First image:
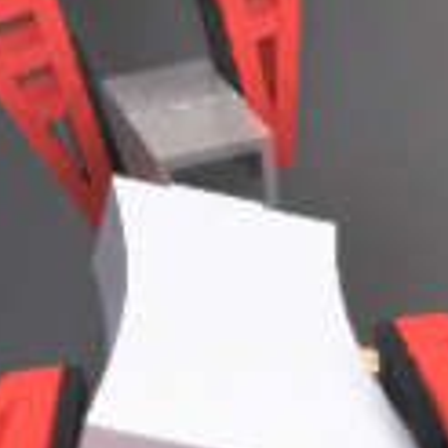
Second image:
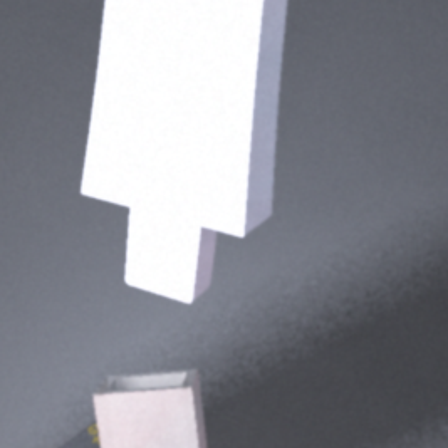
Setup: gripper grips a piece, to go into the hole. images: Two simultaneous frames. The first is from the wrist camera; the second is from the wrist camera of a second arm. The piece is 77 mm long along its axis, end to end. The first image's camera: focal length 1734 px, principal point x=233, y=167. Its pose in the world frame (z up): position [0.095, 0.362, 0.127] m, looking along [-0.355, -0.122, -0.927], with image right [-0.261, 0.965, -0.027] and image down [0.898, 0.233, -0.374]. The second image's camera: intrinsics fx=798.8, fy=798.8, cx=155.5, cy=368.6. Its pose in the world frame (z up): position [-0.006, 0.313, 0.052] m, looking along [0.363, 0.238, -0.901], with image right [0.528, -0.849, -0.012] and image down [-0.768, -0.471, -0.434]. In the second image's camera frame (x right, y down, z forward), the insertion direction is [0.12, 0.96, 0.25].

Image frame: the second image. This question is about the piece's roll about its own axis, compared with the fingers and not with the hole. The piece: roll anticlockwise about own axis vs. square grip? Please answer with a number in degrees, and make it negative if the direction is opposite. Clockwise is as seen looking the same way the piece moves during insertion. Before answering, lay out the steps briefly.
Across its tip, its midline runs from x=137, y=276 to x=198, y=295
Square in the fingers, that would run from x=133, y=281 to x=202, y=290
So it's rolled about 21° clockwise
Answer: -21
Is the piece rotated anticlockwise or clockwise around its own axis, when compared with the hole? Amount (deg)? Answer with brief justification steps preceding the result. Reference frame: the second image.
Across its tip, its midline runs from x=137, y=276 to x=198, y=295
Matched to the hole, that would run from x=133, y=281 to x=202, y=290
So it's rolled about 21° clockwise
Answer: 21° clockwise
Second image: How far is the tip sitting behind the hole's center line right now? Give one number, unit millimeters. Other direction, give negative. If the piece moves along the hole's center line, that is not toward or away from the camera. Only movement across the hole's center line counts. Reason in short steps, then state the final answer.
The second image: tip at x=167, y=286, hole at x=147, y=381
The first image: tip at x=209, y=218, hole at x=219, y=185
Let g be the gap along the axis, d the offset away from the second image's camera, and s the offset to the right in the second image
s ≈ 4.2 mm
In the second image it looks 11.6 mm out along the axis: 0.96 g + 0.26 d - 0.01 s = 11.6
In the first image it looks 2.1 mm out along the axis: 0.51 g + 0.82 d - 0.27 s = 2.1
Solving: g = 13.3 mm, d = -4.3 mm
Answer: -4.3
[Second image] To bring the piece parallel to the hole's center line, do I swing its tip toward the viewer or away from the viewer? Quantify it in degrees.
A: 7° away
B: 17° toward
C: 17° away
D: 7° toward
B
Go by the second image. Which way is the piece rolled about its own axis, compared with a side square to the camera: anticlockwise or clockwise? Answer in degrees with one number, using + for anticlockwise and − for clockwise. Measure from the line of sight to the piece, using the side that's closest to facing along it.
-25
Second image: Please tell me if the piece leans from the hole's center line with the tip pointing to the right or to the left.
Left
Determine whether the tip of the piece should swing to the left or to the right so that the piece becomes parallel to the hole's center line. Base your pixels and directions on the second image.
Right
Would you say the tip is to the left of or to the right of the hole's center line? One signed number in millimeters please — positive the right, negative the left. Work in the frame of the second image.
+4.2
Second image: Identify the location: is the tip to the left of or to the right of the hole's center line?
Right
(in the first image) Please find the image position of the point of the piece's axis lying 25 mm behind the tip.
x=219, y=284
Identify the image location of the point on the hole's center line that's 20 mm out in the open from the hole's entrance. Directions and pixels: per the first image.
x=281, y=269
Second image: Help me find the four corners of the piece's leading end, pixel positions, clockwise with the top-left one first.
x=127, y=283, x=147, y=270, x=207, y=288, x=189, y=302
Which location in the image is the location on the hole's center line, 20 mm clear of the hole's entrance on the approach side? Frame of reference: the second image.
x=127, y=233
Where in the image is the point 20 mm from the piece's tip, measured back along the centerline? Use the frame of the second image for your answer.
x=183, y=125
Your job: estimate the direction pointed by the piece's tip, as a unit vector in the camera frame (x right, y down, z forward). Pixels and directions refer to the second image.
[-0.08, 0.85, 0.52]
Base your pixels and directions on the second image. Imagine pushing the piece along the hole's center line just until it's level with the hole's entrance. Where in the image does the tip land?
x=179, y=386
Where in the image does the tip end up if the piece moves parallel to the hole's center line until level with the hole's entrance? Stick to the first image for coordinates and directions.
x=172, y=165
